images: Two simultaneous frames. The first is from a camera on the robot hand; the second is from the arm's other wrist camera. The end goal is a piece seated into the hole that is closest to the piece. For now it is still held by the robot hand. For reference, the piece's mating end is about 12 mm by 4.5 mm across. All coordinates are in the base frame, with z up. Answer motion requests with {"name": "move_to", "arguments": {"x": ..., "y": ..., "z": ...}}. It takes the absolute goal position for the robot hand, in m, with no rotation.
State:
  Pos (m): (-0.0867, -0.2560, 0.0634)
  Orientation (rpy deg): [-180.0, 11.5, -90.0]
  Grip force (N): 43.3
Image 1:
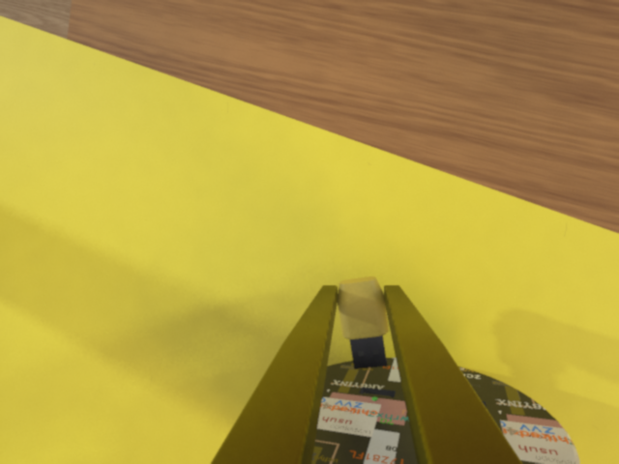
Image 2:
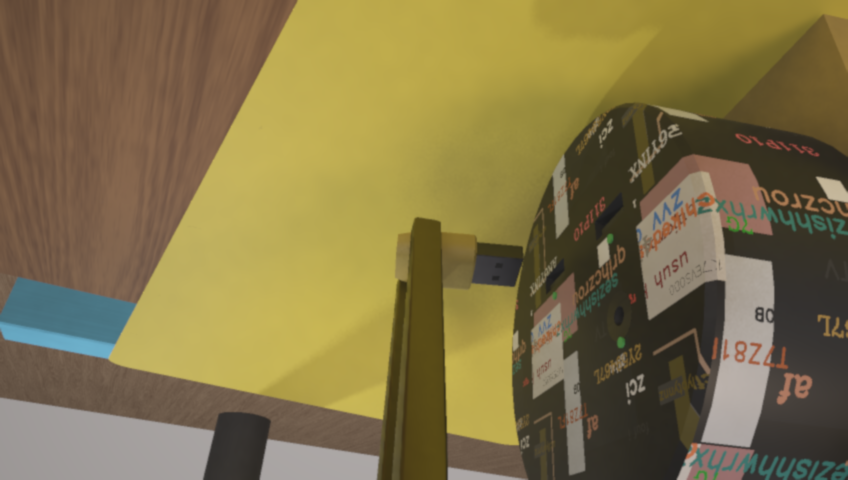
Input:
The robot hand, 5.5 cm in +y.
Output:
{"name": "move_to", "arguments": {"x": -0.0867, "y": -0.2010, "z": 0.0634}}
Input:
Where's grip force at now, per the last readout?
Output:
43.3 N
